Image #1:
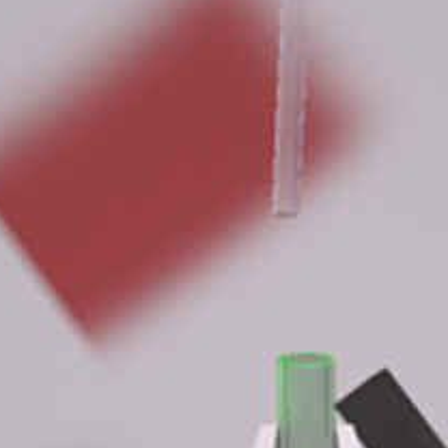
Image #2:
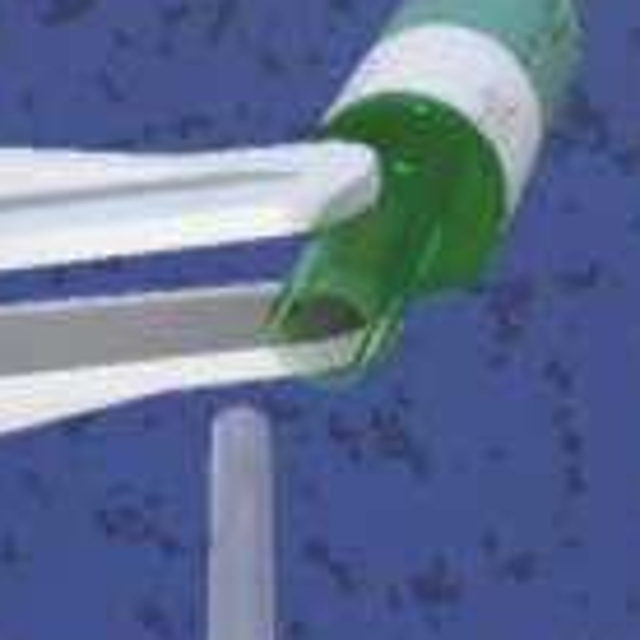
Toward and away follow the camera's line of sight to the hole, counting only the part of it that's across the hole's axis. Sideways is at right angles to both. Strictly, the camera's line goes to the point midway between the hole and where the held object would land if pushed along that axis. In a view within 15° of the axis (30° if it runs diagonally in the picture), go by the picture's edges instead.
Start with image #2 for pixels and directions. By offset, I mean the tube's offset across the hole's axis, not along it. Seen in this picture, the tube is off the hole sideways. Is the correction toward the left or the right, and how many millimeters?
Toward the right, 2 mm
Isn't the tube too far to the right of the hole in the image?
No
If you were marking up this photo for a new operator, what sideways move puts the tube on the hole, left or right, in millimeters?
Right, 2 mm
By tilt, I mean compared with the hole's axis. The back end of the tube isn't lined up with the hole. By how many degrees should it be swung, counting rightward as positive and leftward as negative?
-14°
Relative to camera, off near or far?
Near
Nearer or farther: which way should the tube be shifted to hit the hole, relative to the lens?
Farther
